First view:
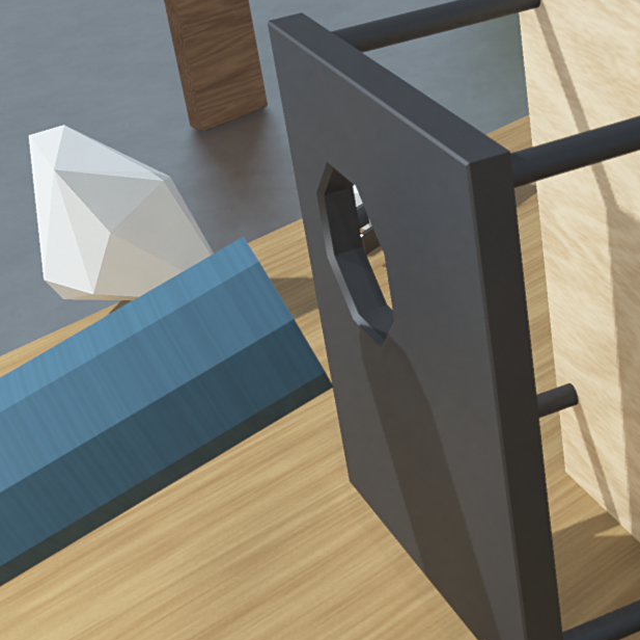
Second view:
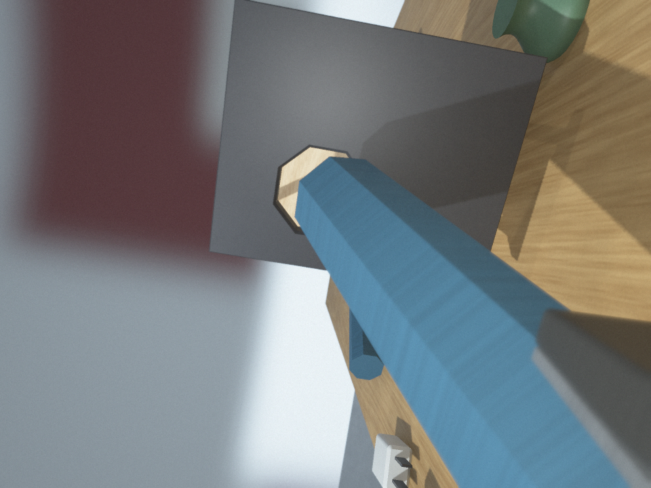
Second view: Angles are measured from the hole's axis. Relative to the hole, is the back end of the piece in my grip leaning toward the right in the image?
Yes
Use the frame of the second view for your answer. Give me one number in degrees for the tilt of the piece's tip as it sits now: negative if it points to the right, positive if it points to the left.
+16°
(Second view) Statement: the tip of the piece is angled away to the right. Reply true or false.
false
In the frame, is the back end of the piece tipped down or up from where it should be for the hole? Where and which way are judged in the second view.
down
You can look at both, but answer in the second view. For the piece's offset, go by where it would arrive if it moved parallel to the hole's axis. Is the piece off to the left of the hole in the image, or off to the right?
It's off to the right.
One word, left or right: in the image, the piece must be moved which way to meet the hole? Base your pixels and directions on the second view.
left
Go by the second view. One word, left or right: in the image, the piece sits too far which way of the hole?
right
